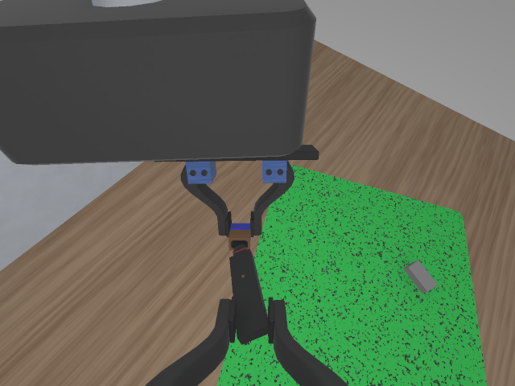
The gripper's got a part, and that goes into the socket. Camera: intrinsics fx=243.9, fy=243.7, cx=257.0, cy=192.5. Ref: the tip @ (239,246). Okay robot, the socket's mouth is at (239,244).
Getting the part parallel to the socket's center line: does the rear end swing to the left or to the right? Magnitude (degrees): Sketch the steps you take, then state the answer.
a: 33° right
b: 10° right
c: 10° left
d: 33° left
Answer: Tip at (239,246)
50 mm back along its center line: (248,298)
If it were straight, that would be at (232,298)
The difference has a component of 15.3 px to the right
At about 1.7 px/mm, that's 15.3 / 1.7 = 9.0 mm
Its rear end leans asin(9.0 / 50) = 10° that way, so its tip points to the left
Answer: c
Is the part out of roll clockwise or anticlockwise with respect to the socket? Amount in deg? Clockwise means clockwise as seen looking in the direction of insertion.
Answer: 21° anticlockwise
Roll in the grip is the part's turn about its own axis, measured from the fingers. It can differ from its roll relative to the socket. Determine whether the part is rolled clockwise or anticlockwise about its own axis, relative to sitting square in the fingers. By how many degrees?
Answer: 21° anticlockwise
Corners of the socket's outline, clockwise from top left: (231,240), (247,241), (247,248), (231,247)
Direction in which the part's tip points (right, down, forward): [-0.17, -0.41, 0.90]
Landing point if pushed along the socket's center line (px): (239,246)
